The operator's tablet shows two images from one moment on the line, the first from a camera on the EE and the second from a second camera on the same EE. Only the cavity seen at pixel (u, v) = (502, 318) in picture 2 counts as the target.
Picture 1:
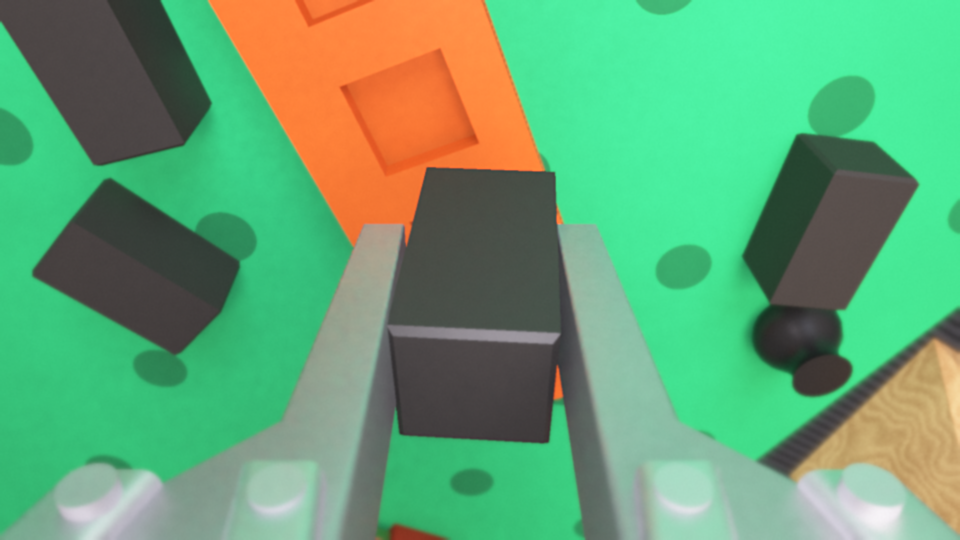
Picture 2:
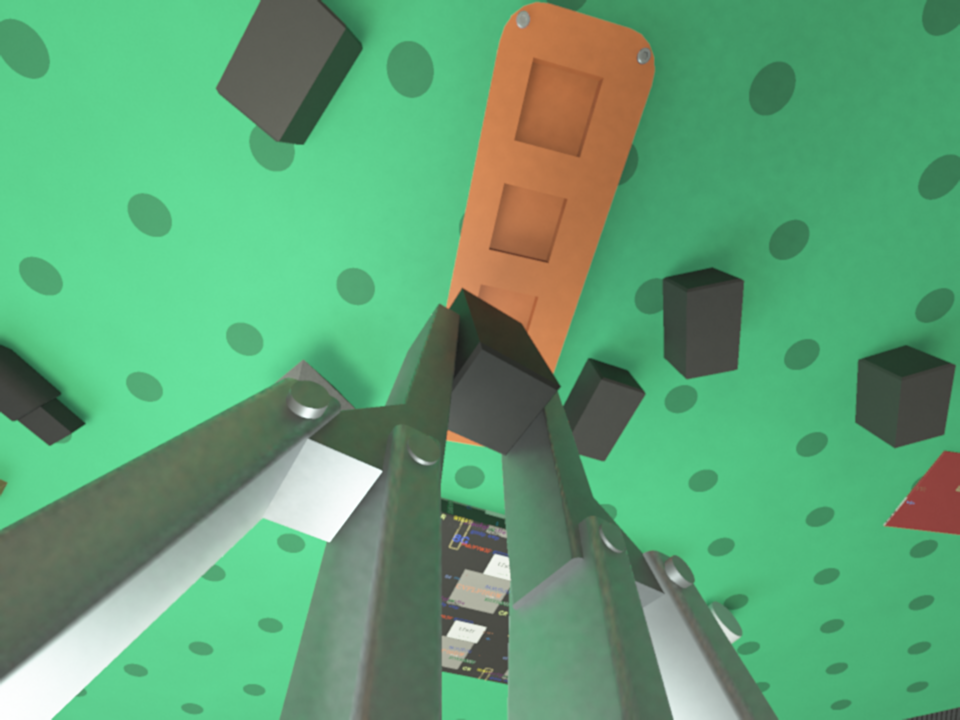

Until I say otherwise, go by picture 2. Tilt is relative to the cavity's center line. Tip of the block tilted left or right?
Left
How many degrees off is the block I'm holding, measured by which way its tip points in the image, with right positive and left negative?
-6°
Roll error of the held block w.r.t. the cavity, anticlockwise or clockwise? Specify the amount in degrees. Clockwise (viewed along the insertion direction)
Clockwise, 20 degrees
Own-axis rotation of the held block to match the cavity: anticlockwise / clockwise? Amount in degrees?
Anticlockwise, 20 degrees
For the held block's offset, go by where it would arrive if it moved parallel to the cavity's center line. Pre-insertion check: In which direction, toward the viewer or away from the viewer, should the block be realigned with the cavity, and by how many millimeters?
Away from the viewer, 10.9 mm
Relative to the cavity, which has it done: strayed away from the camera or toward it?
toward
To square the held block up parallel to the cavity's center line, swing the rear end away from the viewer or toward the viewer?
Toward
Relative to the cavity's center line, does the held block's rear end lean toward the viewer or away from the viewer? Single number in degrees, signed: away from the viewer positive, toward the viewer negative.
+2
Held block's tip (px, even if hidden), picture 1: (490, 219)
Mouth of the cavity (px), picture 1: (411, 116)
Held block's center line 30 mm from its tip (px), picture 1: (477, 343)
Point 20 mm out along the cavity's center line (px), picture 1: (406, 158)
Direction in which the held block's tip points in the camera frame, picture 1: [0.07, -0.62, 0.78]
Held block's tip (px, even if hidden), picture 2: (472, 333)
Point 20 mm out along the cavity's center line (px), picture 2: (506, 337)
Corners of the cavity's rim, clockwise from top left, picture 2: (480, 284), (538, 296), (522, 349), (468, 338)
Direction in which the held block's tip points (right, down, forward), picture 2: [-0.13, -0.44, 0.89]
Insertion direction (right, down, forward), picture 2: [-0.02, -0.43, 0.90]
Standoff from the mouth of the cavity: 40.3 mm
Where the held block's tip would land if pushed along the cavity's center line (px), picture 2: (472, 295)
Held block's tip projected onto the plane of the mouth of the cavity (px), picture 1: (481, 120)
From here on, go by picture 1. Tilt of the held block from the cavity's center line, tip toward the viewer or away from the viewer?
Toward
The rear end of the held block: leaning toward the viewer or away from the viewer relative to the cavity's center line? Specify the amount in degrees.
Away, 3 degrees
